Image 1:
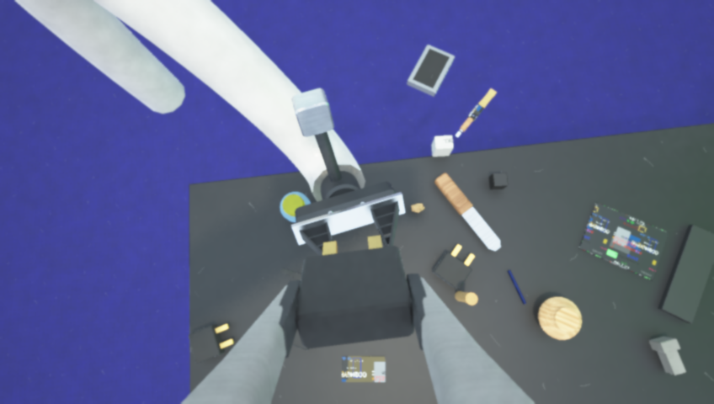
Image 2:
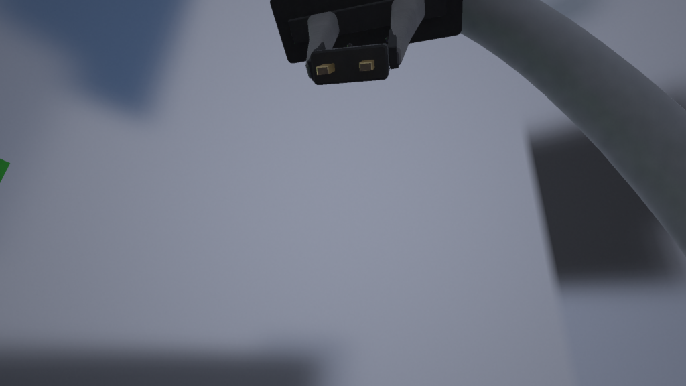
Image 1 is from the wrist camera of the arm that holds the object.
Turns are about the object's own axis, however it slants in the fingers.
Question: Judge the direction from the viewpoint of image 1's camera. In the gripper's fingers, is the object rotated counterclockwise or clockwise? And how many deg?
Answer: 4 degrees counterclockwise
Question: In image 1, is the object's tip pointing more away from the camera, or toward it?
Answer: Away
